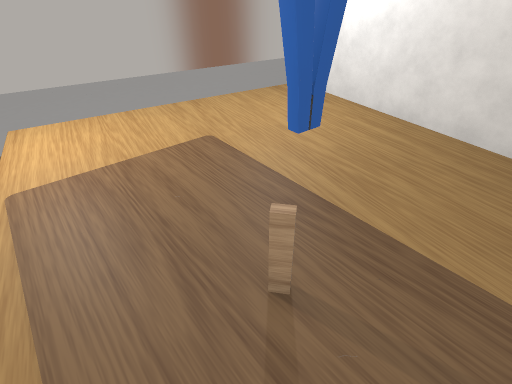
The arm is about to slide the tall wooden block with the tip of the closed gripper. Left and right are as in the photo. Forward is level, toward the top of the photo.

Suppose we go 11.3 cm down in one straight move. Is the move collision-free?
No.
